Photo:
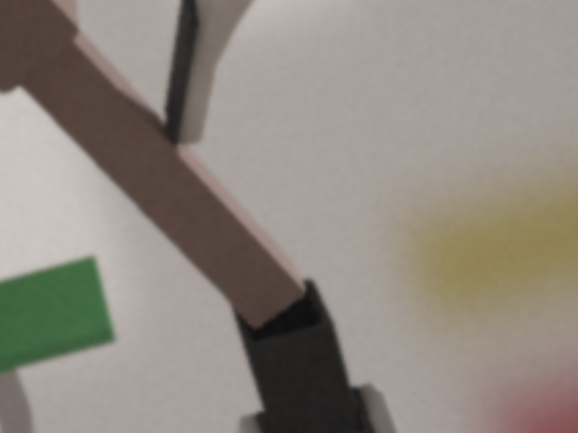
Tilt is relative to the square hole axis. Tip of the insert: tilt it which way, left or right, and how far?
23° to the left
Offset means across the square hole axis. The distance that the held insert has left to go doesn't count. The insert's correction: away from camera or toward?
Toward the camera.
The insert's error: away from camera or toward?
Away from the camera.
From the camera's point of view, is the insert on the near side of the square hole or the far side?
The far side.
